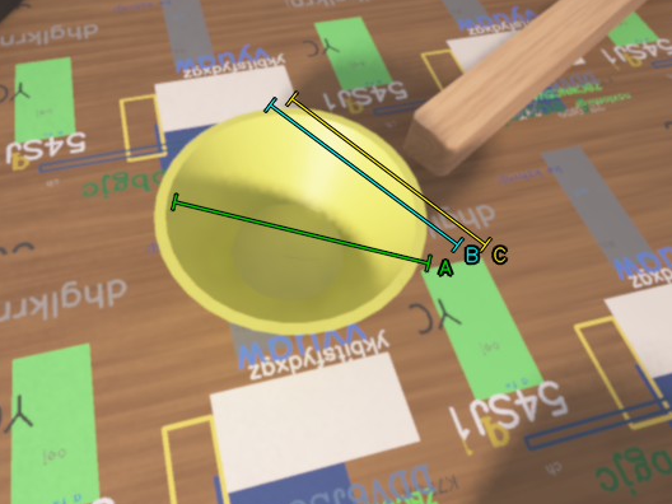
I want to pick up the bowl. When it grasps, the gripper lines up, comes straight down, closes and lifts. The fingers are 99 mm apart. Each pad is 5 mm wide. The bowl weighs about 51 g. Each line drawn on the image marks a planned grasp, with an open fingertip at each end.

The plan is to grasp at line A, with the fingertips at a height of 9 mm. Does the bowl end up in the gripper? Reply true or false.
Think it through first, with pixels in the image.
Open fingertips: (174, 202) and (428, 263)
Way in: clear.
The fingers overlap it by 24 mm from their tips.
Width at the pads: 84 mm
Once gripped, the pads press on it about 5° from head-on.
Weight: about 51 g
Center of mass: (289, 234), 6 mm horizontally from the middle of where it's gripped
The pads can hold that.
Answer: true
